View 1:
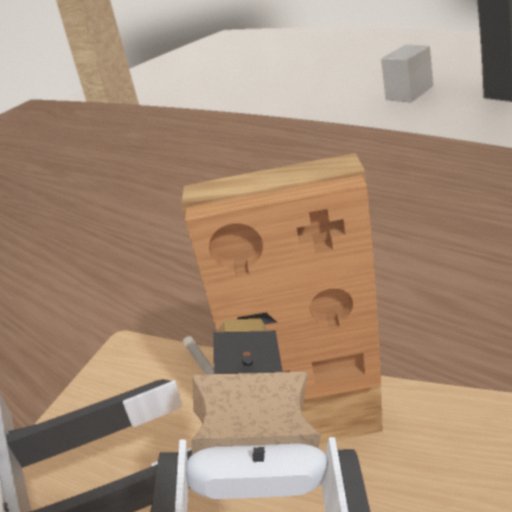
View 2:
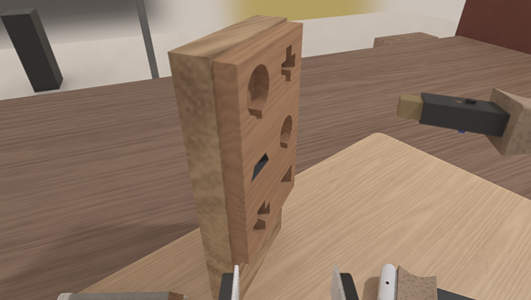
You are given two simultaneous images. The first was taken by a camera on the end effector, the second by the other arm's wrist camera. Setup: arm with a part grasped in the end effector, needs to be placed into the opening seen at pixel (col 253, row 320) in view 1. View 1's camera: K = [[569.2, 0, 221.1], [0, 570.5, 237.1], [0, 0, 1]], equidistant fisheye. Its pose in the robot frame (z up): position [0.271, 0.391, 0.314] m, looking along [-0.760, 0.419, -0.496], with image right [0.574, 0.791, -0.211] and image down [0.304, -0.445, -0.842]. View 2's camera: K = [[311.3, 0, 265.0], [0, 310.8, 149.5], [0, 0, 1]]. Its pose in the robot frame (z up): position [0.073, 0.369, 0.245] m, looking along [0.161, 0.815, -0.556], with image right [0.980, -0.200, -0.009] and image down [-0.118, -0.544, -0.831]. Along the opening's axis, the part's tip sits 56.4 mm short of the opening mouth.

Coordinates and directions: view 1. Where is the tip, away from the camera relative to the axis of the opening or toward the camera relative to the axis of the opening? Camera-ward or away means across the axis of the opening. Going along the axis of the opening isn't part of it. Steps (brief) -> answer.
View 1: tip at [242, 325], opening at [253, 320]
View 2: tip at [398, 103], opening at [260, 165]
Let g be the gap along the axis, d the offset away from view 1's camera, and s the offset to the right in view 1
s ≈ -4.2 mm
In view 1 it looks 1.4 mm out along the axis: 0.63 g + 0.78 d + 0.01 s = 1.4
In view 2 it looks 43.5 mm out along the axis: 0.94 g + 0.19 d + 0.3 s = 43.5
Solving: g = 56.5 mm, d = -43.8 mm
=> Toward
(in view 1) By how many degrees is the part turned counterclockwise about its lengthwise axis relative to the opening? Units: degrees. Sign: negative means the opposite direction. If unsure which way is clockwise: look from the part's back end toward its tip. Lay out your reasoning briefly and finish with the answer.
Across its tip, its midline runs from [217, 326] to [268, 324]
Matched to the opening, that would run from [217, 330] to [268, 320]
So it's rolled about 12° clockwise
=> -12
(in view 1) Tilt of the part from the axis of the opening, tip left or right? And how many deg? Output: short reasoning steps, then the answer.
Tip at [242, 325]
50 mm back along its center line: [254, 442]
If it were straight, that would be at [248, 443]
The difference has a component of 6.2 px right
At about 3.77 px/mm, that's 6.2 / 3.77 = 1.6 mm
Its back end leans asin(1.6 / 50) = 2° that way, so its tip points left
=> Left, 2 deg
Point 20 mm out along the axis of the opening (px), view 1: [255, 349]
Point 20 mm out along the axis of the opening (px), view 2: [297, 175]
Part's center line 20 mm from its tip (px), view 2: [459, 112]
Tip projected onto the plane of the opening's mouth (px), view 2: [260, 81]
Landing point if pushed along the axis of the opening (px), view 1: [238, 238]
